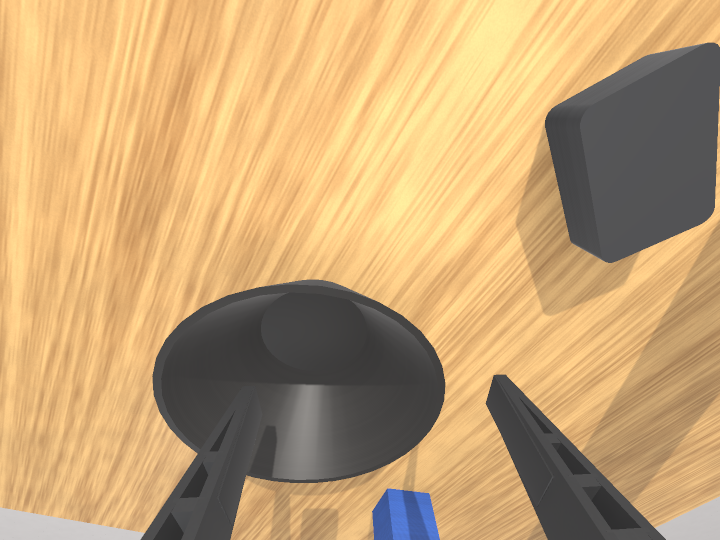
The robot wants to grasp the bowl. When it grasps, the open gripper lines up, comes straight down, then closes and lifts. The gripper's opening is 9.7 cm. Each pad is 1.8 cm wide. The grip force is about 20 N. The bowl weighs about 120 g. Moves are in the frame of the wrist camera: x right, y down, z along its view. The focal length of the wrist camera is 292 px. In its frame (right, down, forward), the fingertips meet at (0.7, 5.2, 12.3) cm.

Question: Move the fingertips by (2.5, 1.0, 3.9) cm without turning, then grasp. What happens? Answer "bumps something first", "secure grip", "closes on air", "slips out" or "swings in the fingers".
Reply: swings in the fingers

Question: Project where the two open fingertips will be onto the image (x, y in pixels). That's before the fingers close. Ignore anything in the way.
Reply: (328, 386) and (502, 378)
